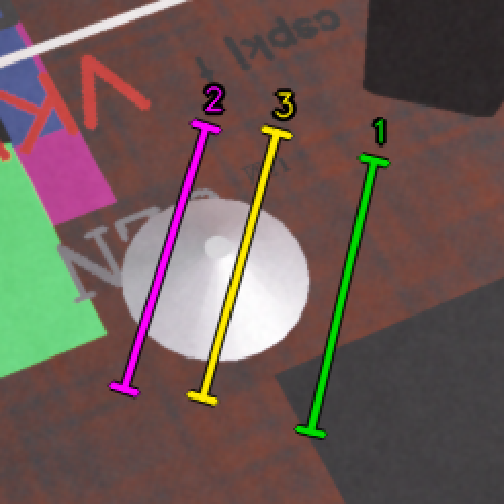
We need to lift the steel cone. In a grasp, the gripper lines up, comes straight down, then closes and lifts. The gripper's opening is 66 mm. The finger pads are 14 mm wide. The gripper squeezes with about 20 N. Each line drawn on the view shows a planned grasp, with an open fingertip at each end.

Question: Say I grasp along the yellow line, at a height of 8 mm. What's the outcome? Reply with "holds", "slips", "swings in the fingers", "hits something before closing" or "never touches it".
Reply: slips
